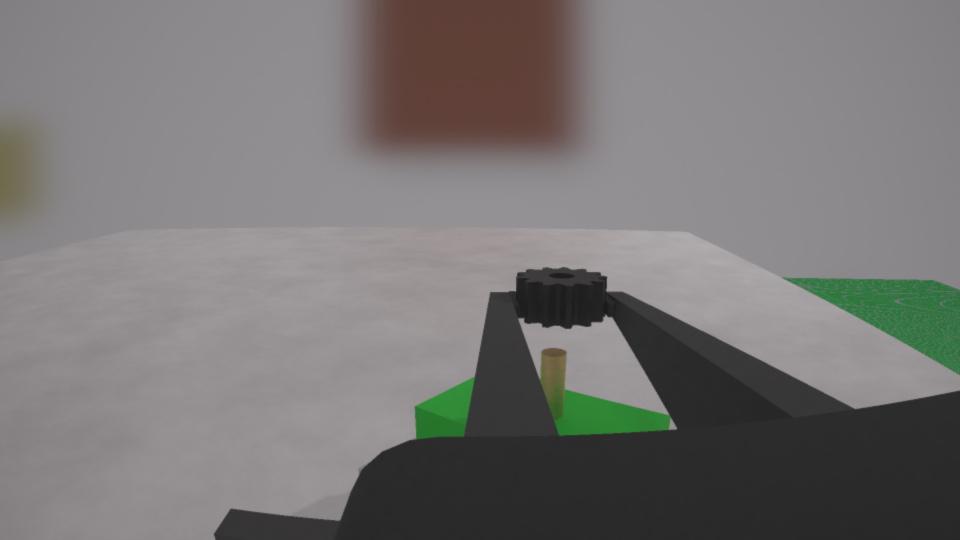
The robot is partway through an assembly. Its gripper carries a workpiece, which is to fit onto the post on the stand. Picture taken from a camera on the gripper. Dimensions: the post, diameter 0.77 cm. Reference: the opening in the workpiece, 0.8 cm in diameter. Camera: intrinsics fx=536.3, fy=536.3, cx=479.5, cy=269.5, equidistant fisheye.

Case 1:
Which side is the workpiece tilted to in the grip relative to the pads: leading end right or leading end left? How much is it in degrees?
0°
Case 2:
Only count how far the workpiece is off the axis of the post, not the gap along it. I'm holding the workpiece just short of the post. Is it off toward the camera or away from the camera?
It's off away from the camera.
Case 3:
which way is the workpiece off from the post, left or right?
right
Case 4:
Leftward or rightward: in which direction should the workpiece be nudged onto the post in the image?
Leftward
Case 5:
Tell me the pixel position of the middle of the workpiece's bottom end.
[560, 315]
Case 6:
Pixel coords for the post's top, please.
[554, 352]
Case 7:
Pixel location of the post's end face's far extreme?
[554, 347]
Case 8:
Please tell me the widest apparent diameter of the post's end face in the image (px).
25 px
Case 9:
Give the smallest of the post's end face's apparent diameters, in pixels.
9 px
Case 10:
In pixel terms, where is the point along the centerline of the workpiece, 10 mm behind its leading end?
[561, 283]
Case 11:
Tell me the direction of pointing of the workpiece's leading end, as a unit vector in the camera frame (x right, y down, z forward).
[0.00, 0.98, 0.20]
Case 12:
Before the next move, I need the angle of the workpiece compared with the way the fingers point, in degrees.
90°
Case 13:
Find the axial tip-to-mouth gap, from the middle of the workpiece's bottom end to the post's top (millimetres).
9.7 mm
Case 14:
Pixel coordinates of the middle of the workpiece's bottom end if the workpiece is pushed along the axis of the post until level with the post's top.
[559, 345]
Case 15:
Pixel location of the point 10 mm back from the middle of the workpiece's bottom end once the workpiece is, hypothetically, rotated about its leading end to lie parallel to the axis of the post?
[561, 283]
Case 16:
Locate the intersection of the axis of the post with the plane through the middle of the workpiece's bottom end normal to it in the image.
[555, 321]
